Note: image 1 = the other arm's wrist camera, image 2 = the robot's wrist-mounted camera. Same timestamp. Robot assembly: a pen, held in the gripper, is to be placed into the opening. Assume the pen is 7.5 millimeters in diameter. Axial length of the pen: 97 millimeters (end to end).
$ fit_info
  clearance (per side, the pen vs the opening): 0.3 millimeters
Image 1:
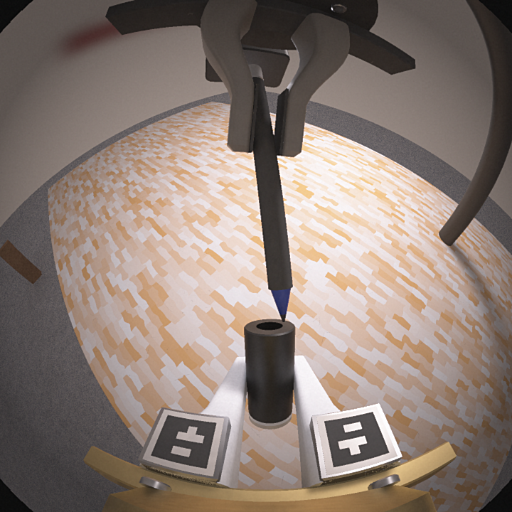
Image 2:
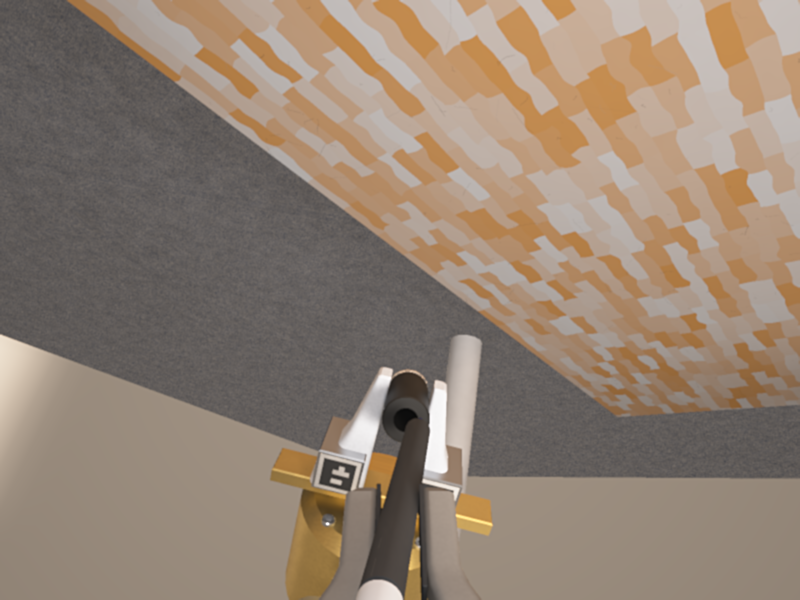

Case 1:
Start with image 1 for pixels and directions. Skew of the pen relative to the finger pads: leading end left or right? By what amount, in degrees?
6 degrees right
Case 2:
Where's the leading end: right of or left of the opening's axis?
Right
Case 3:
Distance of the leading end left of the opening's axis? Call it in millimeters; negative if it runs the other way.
-4
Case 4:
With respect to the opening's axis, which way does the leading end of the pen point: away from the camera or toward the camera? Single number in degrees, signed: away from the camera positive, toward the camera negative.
1
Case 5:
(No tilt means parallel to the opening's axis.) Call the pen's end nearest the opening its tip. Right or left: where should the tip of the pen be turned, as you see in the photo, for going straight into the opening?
left
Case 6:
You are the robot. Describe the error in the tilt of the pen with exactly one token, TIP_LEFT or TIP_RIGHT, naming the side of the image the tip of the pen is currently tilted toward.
TIP_RIGHT
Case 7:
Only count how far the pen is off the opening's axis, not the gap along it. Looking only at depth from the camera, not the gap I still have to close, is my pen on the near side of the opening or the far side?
It's on the far side.
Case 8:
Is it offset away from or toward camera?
Away
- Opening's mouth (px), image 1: (269, 325)
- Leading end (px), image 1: (283, 321)
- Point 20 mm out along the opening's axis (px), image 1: (267, 259)
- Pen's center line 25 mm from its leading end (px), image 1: (275, 241)
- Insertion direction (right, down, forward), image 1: [0.03, 1.00, -0.01]
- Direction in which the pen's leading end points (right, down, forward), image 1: [0.11, 0.99, 0.01]
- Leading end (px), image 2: (420, 418)
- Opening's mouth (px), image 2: (405, 420)
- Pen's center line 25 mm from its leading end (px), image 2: (413, 448)
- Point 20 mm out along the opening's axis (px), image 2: (404, 443)
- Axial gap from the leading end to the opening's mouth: 1 mm
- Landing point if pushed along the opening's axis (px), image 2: (420, 418)
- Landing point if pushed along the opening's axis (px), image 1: (283, 323)
